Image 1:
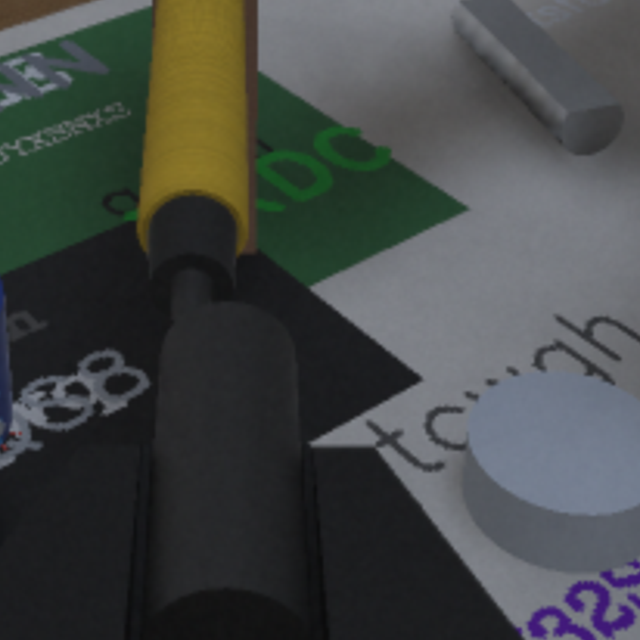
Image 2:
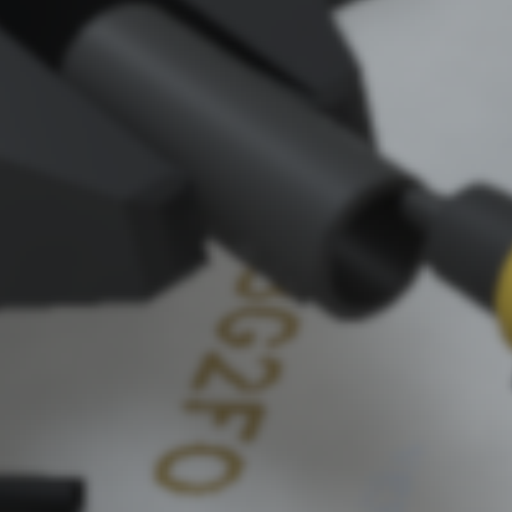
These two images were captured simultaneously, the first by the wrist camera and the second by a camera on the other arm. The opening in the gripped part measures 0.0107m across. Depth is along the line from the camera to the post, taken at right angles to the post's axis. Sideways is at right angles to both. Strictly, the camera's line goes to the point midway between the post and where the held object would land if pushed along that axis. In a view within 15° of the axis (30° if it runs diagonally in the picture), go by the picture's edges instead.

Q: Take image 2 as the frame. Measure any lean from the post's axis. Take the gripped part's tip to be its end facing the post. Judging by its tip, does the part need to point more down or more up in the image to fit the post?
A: up

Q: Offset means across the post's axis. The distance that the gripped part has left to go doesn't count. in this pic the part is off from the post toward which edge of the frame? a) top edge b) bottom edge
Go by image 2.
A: b

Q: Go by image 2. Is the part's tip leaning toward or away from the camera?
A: It's leaning away from the camera.

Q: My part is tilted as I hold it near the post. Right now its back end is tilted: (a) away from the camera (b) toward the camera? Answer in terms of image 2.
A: b

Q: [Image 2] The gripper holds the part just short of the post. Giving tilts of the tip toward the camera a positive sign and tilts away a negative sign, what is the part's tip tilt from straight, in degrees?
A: -2°
